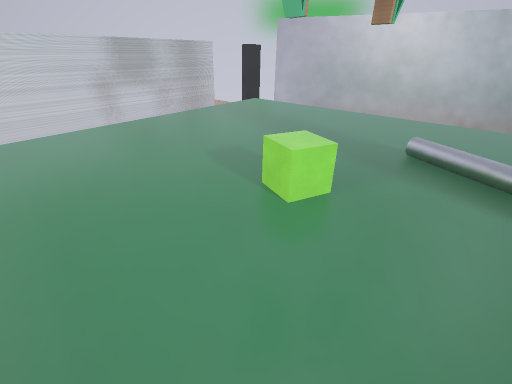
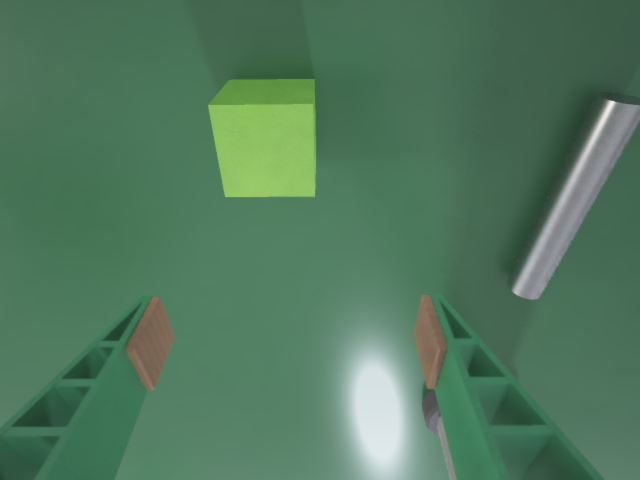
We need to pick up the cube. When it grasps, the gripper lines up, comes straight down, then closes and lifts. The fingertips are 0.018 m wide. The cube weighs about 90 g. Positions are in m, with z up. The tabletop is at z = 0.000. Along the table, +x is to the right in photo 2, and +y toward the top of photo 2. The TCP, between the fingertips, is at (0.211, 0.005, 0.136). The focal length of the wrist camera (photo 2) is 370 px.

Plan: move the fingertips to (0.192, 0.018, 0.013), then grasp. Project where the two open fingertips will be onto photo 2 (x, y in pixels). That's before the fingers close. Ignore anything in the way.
(203, 131) and (341, 130)

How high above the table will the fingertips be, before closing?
0.013 m

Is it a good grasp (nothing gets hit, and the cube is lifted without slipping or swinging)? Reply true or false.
true
